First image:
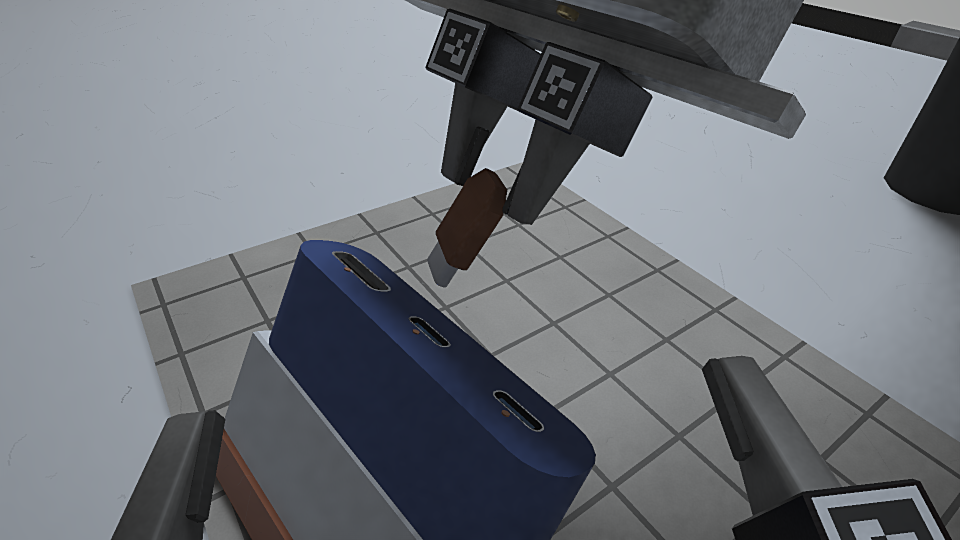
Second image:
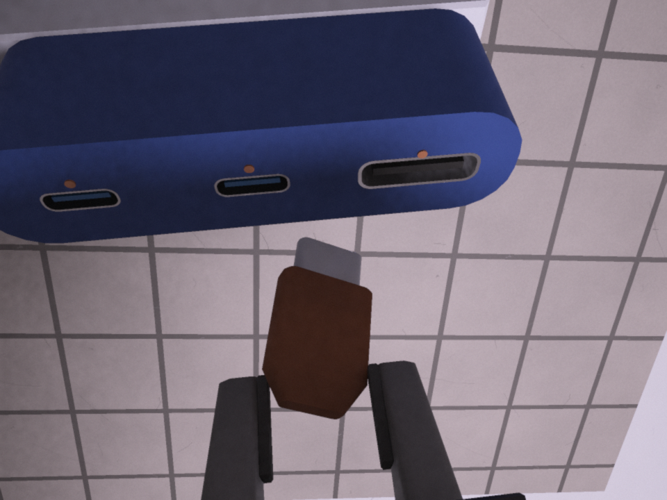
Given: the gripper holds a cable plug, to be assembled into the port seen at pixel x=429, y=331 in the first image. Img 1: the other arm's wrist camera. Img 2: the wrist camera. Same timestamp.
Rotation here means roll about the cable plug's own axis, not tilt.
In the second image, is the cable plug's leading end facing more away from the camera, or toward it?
Away

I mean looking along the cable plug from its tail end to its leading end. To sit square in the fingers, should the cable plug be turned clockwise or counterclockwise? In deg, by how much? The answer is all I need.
Counterclockwise, 24 degrees

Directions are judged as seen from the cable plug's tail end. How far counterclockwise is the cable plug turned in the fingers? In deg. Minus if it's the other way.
-24
